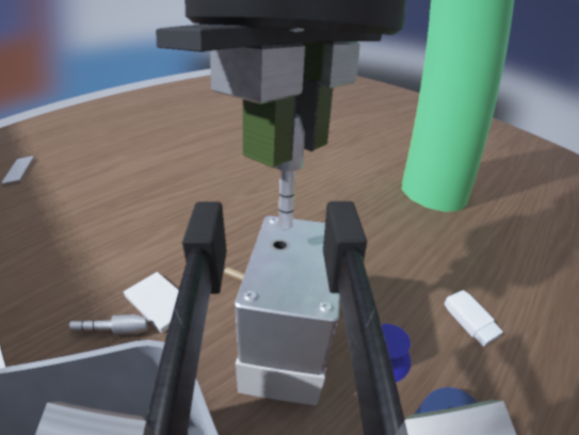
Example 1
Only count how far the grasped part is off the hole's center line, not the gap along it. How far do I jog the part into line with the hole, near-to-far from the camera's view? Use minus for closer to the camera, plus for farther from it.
+1.9 mm

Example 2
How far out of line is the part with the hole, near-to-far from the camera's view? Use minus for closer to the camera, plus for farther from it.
-1.9 mm

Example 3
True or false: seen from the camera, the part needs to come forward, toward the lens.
False

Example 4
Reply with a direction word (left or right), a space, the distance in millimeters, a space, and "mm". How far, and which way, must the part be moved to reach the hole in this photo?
left 2.0 mm

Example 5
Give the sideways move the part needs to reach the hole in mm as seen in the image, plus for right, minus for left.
-2.0 mm
